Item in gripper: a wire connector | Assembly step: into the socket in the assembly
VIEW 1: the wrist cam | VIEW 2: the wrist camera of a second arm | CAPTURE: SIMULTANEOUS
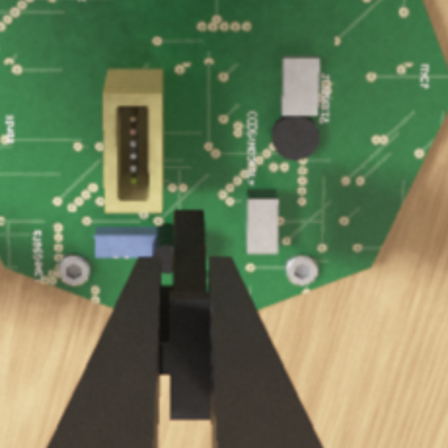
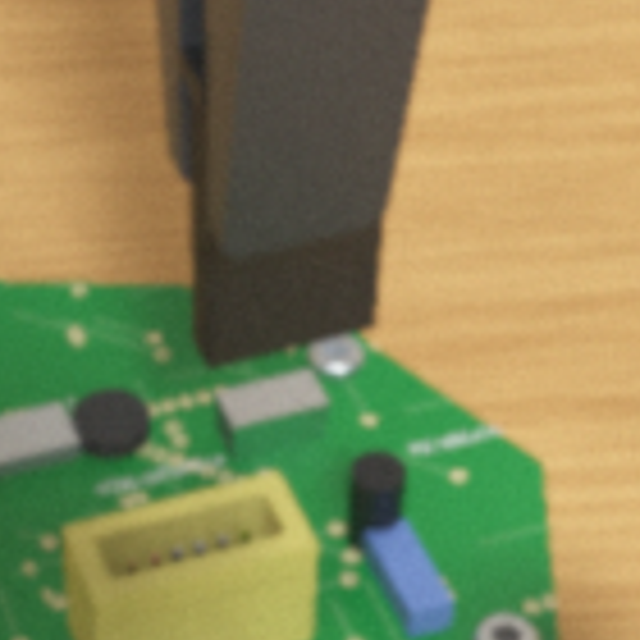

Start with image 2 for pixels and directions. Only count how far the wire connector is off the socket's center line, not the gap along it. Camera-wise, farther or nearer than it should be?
Farther
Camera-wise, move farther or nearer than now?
Nearer
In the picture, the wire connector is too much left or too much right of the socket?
Too much right
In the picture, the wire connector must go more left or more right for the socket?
More left
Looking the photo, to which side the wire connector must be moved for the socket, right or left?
Left
